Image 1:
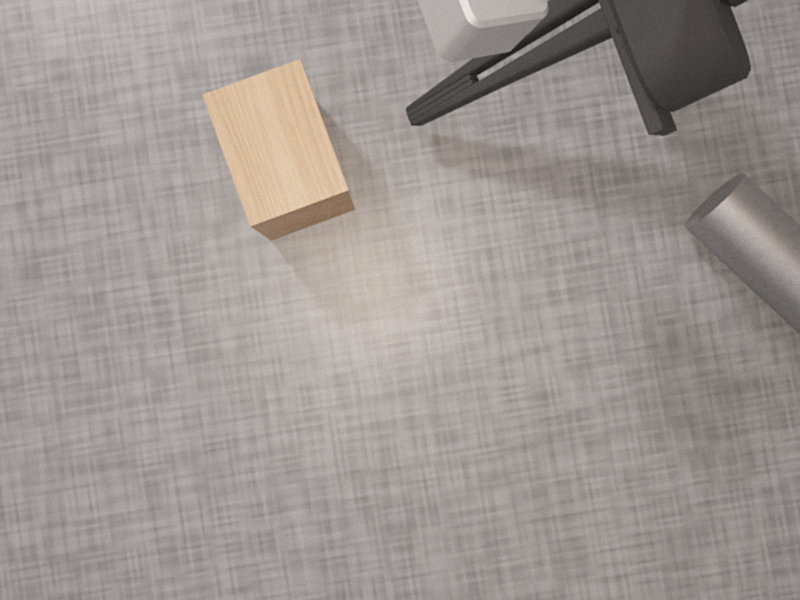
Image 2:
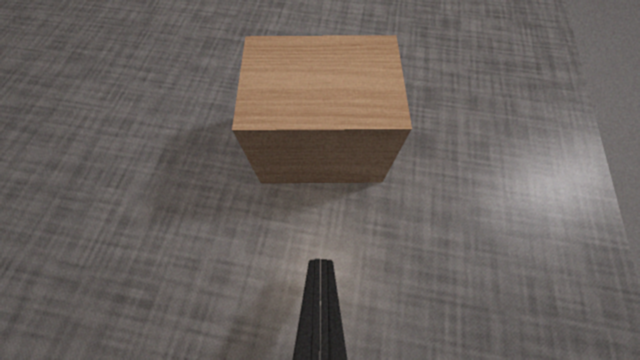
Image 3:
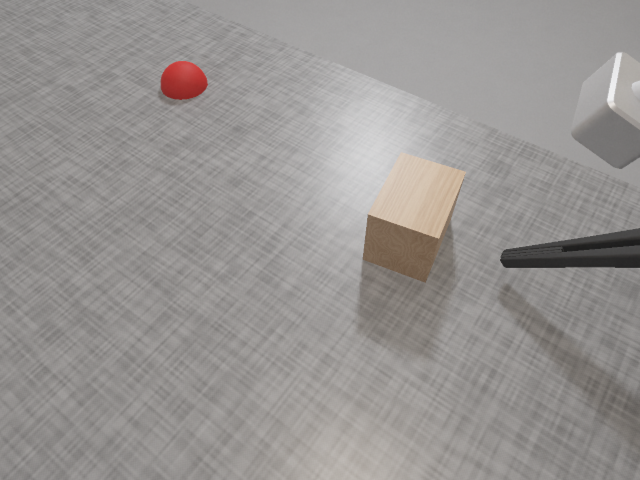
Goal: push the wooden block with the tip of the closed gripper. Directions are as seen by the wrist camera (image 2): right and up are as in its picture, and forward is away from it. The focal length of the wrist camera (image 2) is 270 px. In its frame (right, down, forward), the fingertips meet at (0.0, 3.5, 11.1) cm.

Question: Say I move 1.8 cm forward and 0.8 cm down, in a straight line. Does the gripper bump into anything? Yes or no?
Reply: Yes

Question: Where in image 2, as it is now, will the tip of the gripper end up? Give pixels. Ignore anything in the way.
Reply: (320, 269)

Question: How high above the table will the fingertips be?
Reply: -0.6 cm

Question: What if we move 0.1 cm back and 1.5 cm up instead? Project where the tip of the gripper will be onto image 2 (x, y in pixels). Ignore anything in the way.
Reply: (320, 229)
